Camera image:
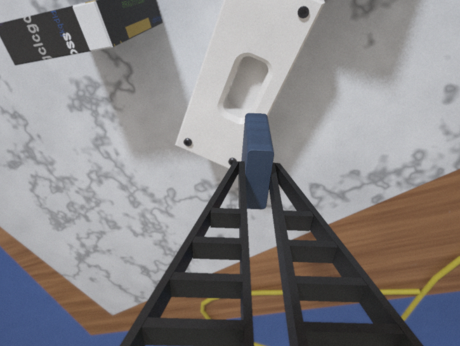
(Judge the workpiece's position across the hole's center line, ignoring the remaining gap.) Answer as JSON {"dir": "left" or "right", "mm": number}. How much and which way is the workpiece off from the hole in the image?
{"dir": "right", "mm": 10}
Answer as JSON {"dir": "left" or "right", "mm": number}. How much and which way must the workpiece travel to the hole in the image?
{"dir": "left", "mm": 10}
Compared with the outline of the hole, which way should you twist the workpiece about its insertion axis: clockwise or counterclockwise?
Twist it clockwise.
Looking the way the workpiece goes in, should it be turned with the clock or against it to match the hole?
With it
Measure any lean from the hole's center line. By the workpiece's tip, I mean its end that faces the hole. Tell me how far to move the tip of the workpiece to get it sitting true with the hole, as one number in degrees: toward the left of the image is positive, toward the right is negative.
-12°
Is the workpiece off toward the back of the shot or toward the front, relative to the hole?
Toward the back
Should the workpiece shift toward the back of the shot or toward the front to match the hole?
Toward the front
